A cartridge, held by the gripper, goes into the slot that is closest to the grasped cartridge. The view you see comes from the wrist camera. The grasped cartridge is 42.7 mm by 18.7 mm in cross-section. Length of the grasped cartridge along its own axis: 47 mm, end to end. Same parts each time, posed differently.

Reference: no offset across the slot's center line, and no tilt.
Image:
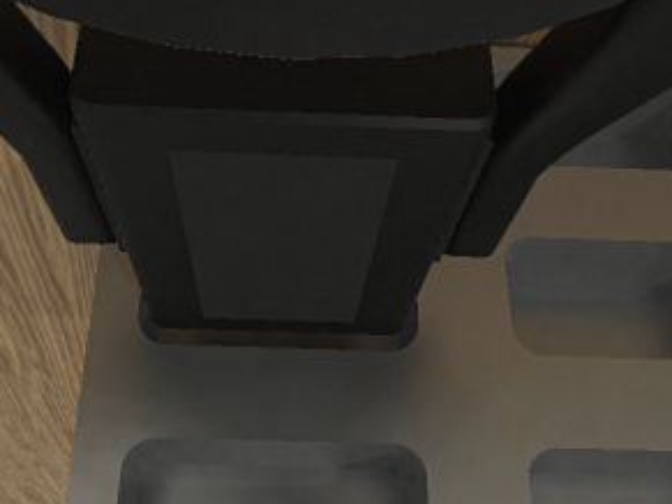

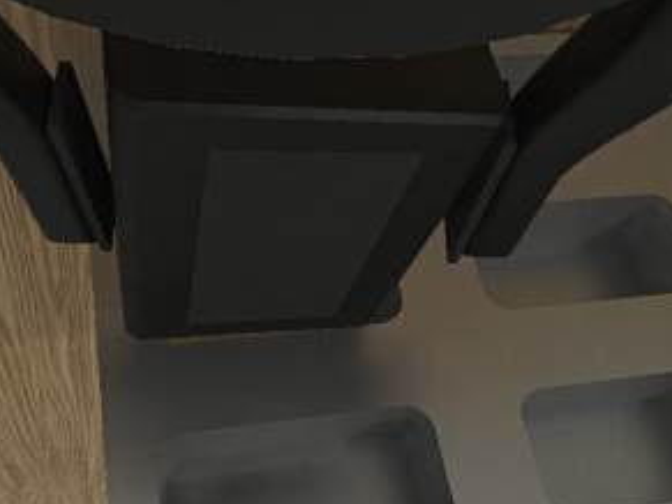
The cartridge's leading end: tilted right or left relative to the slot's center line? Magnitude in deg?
Left, 6°
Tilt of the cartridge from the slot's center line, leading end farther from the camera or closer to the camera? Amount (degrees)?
Closer, 2°
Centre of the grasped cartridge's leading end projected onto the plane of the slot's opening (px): (248, 302)

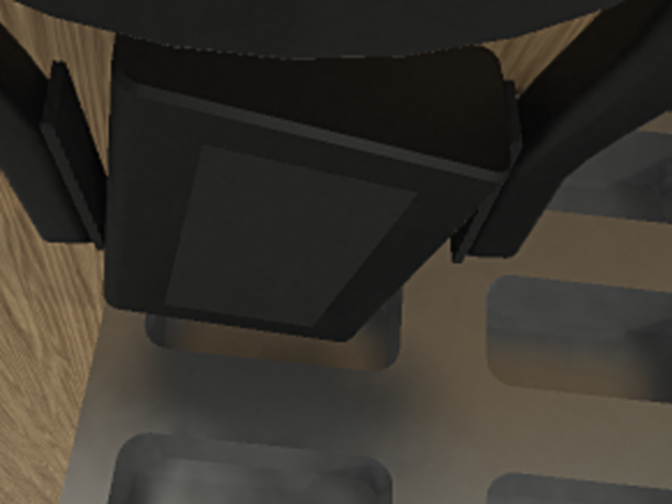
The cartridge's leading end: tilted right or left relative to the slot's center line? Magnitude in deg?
Left, 15°
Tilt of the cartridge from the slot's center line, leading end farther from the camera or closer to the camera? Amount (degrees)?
Farther, 3°
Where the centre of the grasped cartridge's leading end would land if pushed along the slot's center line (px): (239, 309)

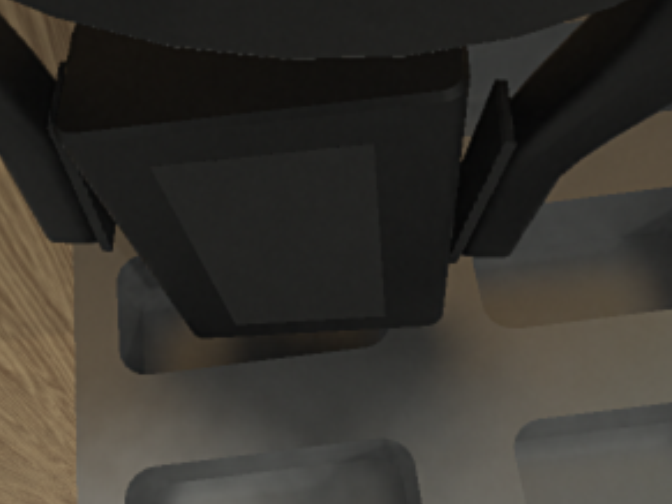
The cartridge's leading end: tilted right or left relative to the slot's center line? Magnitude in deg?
Right, 6°
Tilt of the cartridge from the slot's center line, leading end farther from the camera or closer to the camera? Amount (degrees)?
Closer, 5°
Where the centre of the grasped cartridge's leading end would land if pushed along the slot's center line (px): (314, 293)
